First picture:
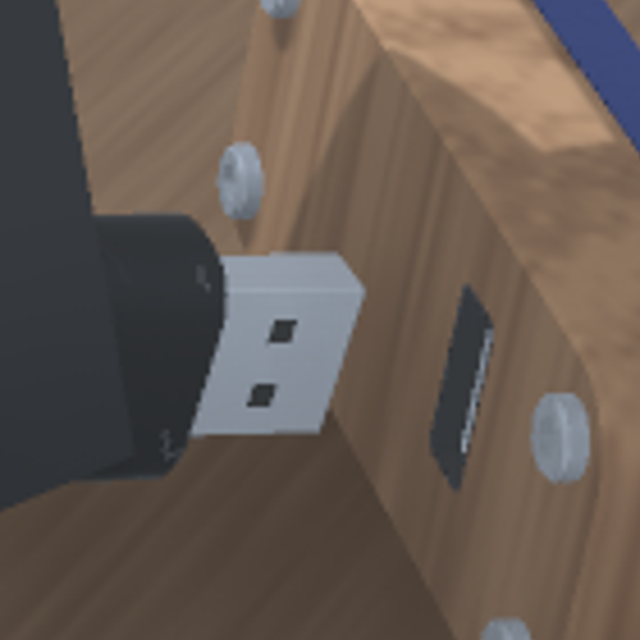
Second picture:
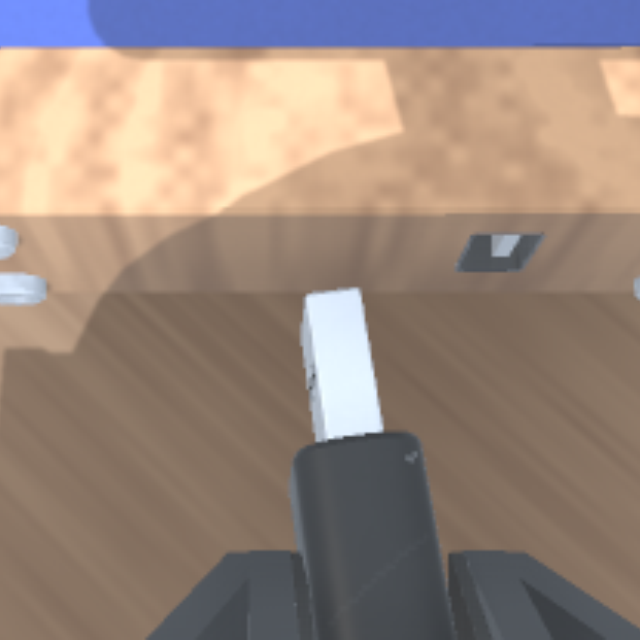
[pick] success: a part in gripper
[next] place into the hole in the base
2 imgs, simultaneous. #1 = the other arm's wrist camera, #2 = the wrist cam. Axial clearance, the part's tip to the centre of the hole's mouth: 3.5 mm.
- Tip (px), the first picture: (330, 342)
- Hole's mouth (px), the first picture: (461, 388)
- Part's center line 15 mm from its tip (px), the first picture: (137, 347)
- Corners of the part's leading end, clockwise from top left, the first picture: (340, 251), (368, 289), (321, 433), (294, 394)
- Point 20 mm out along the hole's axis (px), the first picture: (173, 395)
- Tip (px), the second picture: (328, 311)
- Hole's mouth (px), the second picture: (497, 253)
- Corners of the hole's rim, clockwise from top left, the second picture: (474, 234), (542, 234), (518, 270), (457, 270)
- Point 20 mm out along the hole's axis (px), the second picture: (516, 516)
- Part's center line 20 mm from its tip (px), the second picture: (368, 565)
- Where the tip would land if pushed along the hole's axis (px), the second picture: (328, 269)
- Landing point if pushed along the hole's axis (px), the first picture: (379, 341)

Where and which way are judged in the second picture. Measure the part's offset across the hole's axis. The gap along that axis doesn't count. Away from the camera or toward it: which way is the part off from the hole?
away

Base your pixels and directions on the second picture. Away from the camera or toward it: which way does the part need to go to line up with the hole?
toward

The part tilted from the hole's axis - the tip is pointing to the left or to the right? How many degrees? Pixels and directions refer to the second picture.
Left, 8 degrees

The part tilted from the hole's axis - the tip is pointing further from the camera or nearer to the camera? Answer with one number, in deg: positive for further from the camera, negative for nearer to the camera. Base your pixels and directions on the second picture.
4

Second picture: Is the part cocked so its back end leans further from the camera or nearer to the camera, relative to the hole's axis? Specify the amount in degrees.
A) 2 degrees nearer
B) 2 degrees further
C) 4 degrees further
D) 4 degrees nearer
D

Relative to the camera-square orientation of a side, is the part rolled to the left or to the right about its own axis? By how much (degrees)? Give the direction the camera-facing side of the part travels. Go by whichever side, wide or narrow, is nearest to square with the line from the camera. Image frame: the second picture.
Right, 5 degrees

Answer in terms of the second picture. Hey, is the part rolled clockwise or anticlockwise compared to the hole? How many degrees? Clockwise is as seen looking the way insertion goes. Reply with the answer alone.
Clockwise, 1 degree

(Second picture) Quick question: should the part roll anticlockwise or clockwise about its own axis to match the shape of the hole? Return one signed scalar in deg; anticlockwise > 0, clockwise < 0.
1

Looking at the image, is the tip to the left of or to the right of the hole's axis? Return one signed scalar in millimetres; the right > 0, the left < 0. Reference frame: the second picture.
-14.2

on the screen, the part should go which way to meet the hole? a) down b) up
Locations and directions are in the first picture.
a

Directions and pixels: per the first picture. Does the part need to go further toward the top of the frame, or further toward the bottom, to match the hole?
Further toward the bottom
